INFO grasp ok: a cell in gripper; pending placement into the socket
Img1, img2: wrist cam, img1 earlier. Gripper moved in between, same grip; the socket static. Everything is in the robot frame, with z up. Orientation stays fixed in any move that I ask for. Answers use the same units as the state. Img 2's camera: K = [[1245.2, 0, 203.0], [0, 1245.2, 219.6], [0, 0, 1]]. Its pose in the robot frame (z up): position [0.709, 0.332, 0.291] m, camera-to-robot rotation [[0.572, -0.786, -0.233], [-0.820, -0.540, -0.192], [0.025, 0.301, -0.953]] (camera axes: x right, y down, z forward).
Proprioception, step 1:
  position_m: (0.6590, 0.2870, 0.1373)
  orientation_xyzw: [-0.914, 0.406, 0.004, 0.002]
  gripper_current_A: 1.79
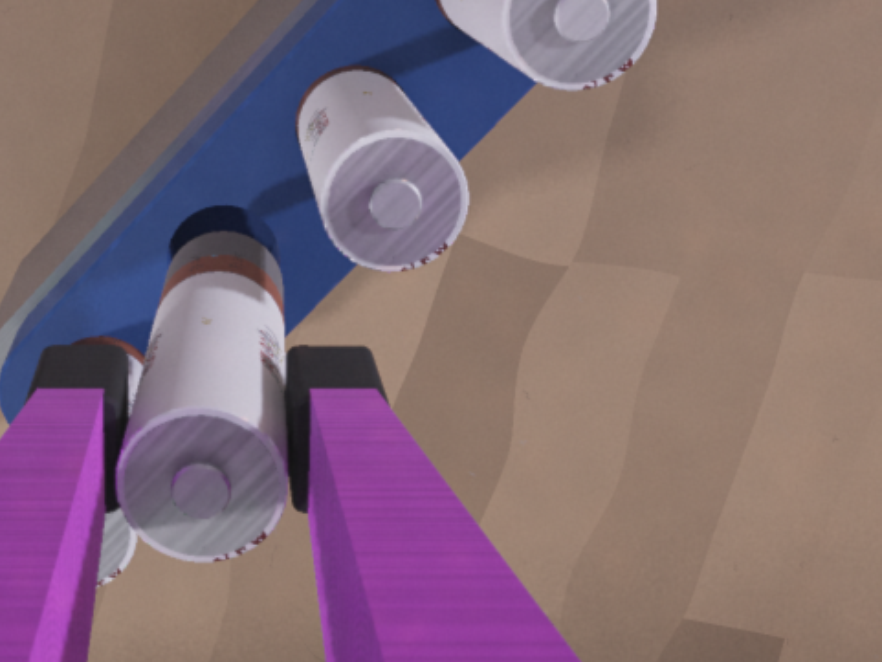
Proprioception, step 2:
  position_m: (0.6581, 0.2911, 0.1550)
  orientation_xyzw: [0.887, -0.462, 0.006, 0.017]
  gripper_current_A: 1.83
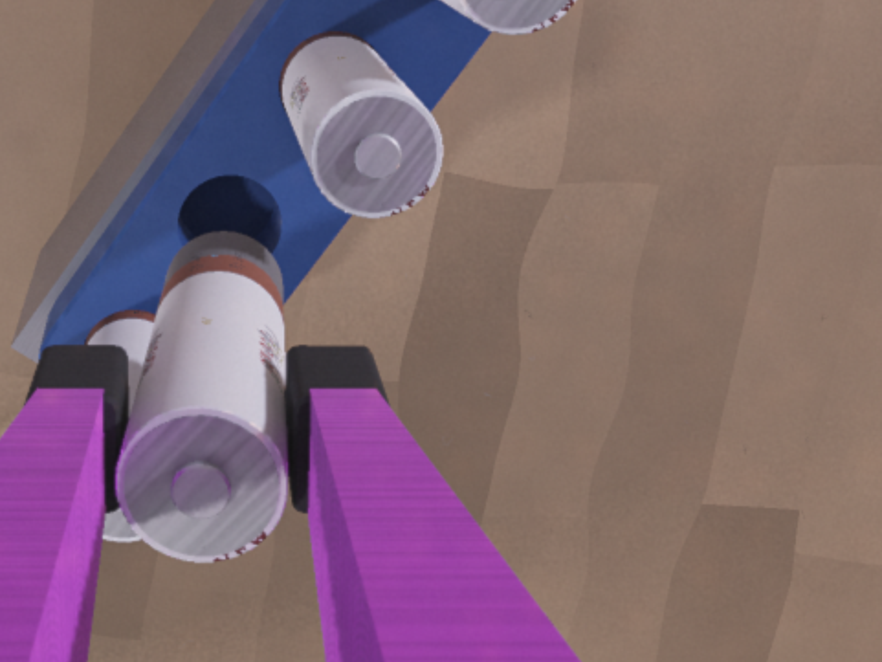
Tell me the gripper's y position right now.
0.2911 m
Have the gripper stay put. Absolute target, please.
(0.6581, 0.2911, 0.1550)
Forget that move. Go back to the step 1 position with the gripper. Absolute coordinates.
(0.6590, 0.2870, 0.1373)
